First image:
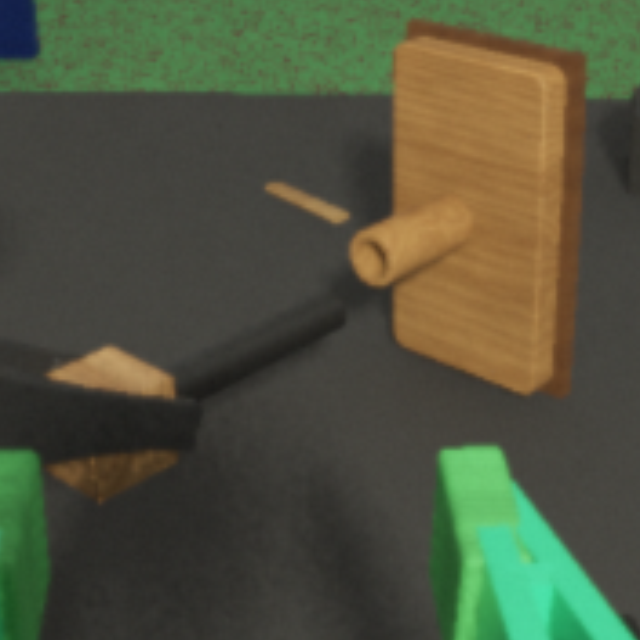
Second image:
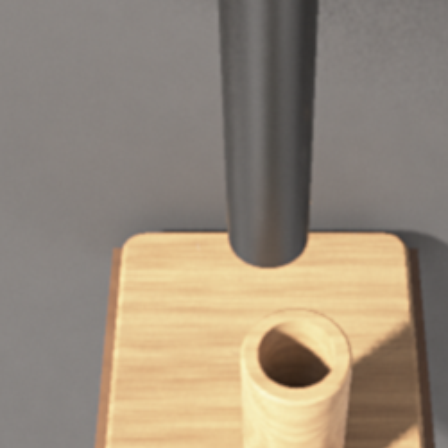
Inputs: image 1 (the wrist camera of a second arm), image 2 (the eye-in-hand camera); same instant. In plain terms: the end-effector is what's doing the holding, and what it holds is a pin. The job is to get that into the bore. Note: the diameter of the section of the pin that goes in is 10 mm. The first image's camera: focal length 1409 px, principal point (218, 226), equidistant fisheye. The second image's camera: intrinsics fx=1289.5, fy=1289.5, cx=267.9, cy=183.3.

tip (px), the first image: (331, 310)
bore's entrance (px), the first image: (371, 259)
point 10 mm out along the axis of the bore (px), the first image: (344, 272)
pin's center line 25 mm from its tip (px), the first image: (256, 347)
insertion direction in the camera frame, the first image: [0.73, -0.30, 0.61]
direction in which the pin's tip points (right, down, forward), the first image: [0.73, -0.30, 0.61]
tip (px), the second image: (268, 235)
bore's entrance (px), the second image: (296, 354)
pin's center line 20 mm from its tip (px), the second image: (268, 129)
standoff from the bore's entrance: 18.9 mm
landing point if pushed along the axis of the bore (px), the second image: (268, 317)
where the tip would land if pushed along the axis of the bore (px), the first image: (382, 284)

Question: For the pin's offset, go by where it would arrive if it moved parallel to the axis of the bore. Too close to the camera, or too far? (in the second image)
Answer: Too far.

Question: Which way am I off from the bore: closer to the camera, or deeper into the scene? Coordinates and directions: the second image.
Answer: Deeper into the scene.

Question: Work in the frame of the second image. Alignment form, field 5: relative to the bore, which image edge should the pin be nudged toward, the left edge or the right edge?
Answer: Right edge

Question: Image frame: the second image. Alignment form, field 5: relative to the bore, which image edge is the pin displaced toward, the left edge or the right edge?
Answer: Left edge

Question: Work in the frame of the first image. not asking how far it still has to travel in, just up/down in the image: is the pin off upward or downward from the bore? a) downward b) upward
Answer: a
